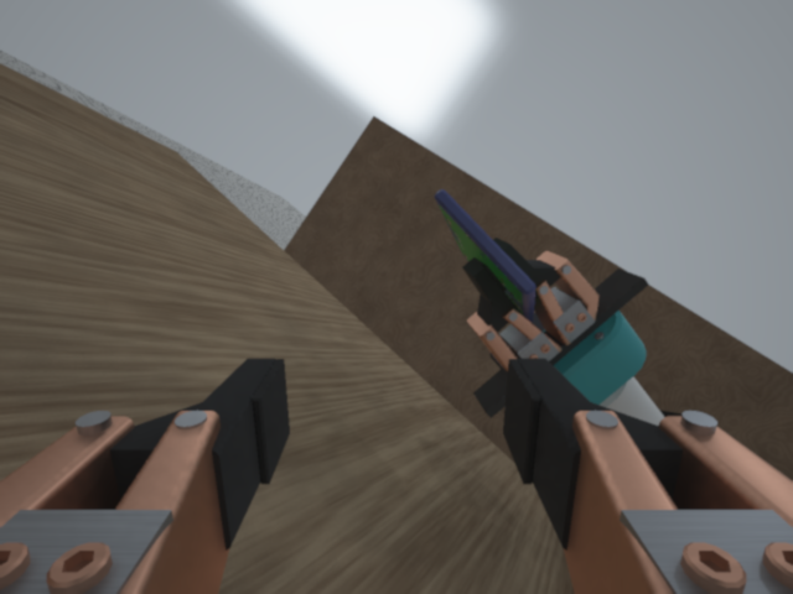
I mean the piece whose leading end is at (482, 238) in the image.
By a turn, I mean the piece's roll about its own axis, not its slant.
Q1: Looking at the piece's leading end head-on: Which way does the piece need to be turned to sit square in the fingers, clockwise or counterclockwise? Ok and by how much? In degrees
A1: counterclockwise, 2°
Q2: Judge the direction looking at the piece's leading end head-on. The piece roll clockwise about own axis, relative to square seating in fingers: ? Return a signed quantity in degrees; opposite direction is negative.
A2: 2
